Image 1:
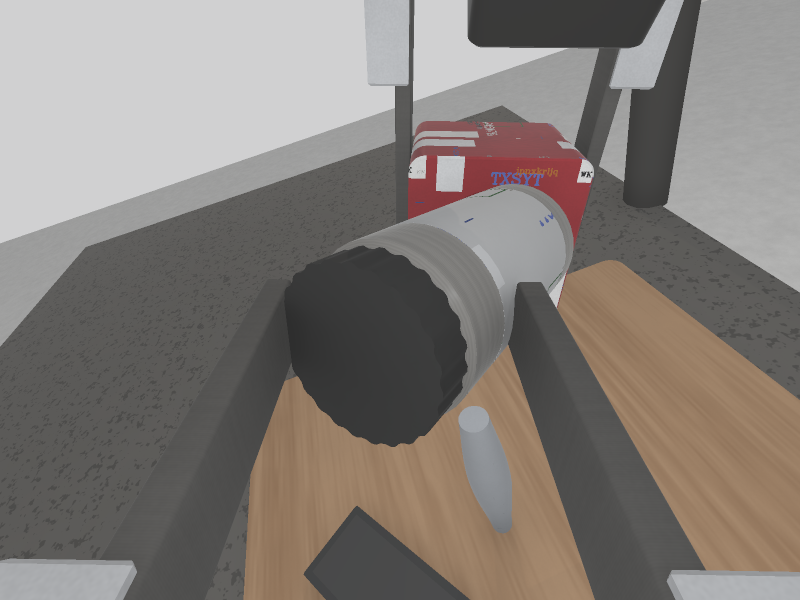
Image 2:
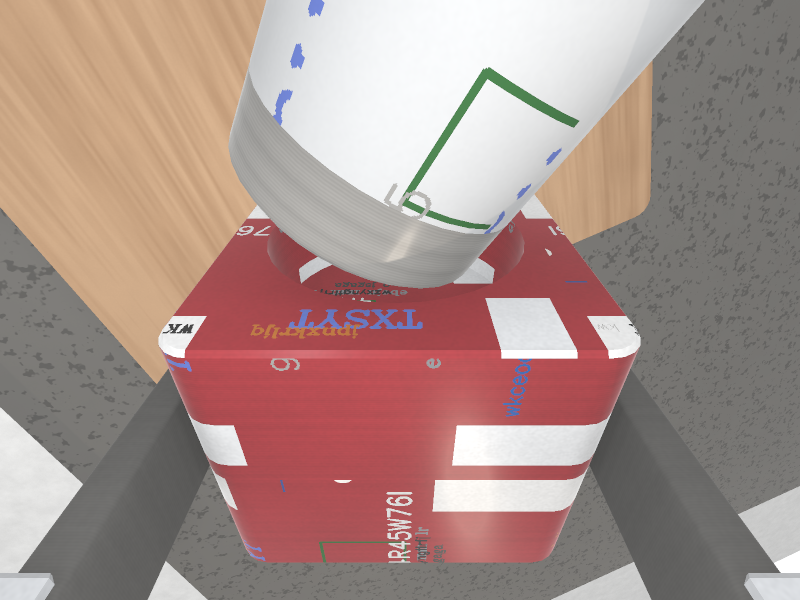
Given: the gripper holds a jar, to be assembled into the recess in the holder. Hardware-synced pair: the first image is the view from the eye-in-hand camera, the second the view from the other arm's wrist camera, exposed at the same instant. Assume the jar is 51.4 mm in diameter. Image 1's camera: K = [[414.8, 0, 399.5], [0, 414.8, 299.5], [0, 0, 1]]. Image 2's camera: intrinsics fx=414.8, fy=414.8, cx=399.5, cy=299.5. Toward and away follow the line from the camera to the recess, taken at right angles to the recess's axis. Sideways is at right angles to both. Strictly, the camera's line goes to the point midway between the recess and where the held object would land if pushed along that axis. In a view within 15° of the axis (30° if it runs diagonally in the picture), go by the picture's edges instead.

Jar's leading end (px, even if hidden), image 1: (513, 243)
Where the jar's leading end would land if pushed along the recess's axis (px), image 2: (363, 251)
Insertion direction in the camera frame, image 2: [0.00, 0.83, 0.56]
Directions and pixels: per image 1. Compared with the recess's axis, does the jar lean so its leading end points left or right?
Right
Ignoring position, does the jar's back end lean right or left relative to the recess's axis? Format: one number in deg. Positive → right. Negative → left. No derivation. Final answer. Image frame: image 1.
-24
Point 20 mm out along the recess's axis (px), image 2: (395, 144)
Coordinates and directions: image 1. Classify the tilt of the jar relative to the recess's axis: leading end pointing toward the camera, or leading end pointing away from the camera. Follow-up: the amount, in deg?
Away, 20 degrees
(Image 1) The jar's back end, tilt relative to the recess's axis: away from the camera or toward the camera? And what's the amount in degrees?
Toward, 20 degrees
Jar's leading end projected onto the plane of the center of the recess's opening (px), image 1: (509, 230)
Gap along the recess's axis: 12 mm
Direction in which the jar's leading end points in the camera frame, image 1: [0.55, -0.35, 0.76]
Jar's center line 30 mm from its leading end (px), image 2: (443, 48)
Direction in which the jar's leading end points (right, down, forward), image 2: [-0.49, 0.62, 0.61]
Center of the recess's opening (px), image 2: (396, 231)
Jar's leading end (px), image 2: (360, 196)
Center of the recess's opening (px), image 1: (491, 249)
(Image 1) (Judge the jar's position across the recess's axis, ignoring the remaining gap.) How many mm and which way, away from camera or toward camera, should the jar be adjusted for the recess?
7 mm away from the camera.
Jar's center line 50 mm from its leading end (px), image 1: (463, 278)
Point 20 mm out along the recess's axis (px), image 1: (496, 270)
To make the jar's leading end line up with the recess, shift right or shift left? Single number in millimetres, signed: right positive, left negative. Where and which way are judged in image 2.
7
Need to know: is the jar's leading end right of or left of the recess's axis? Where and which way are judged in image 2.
Left
